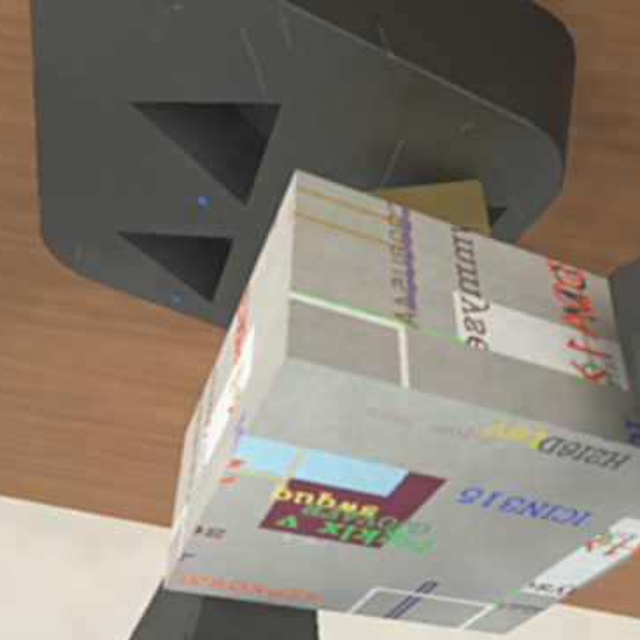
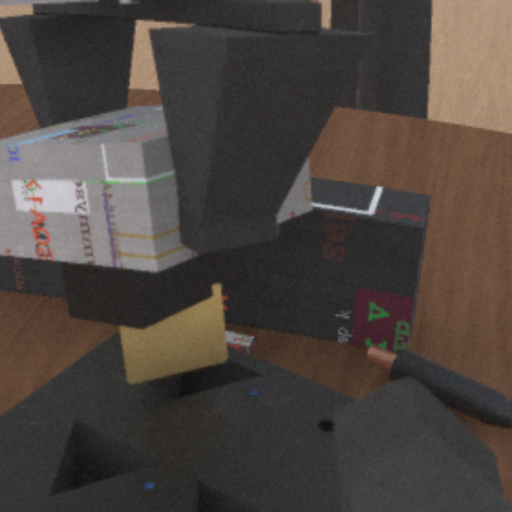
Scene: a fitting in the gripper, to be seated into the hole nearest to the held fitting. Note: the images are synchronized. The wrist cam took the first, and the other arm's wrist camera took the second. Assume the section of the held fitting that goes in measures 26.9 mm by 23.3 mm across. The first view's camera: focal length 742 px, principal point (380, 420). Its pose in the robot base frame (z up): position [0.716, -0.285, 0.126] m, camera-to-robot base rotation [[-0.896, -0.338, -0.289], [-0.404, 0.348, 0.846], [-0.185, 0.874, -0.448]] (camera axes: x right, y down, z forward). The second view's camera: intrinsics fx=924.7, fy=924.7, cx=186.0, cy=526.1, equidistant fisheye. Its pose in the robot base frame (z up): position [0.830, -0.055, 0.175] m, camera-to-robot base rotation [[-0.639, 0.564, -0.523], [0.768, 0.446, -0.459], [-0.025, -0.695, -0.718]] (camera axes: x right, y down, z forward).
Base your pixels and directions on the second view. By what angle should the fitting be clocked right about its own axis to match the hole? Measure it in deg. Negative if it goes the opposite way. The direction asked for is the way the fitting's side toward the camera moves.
+2
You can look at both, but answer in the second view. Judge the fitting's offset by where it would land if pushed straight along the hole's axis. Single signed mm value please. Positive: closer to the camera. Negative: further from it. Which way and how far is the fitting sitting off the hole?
2.8
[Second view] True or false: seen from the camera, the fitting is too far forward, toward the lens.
True
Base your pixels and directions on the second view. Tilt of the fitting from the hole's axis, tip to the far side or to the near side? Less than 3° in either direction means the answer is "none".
Near side
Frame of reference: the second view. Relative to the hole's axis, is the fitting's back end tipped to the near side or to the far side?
Far side
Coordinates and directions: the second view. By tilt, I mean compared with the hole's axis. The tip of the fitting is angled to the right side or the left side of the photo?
It is angled to the right side.
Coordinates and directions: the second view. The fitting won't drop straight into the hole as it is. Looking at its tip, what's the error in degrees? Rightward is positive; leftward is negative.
+5°
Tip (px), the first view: (405, 221)
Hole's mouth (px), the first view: (434, 234)
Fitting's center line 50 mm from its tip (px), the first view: (422, 453)
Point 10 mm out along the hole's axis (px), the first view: (426, 275)
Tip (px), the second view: (169, 364)
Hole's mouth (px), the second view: (202, 371)
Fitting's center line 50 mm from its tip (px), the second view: (145, 175)
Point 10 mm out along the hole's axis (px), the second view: (202, 340)
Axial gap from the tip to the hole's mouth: 4.6 mm
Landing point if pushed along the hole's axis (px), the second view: (169, 378)
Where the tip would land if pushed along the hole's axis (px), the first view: (409, 202)
